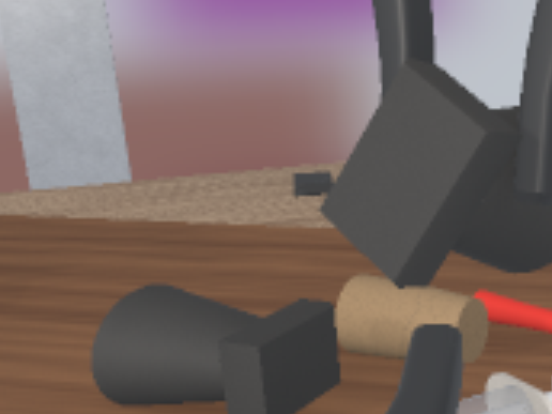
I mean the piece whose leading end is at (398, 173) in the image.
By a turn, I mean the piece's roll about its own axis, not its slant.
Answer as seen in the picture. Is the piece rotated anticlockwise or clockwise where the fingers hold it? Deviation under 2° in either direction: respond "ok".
Clockwise
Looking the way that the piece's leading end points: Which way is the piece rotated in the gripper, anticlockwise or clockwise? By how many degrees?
Anticlockwise, 31°
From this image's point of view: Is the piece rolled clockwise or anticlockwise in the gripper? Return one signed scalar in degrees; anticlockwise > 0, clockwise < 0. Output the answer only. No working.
-31
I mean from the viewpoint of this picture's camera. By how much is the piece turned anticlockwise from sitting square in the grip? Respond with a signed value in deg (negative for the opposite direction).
-31
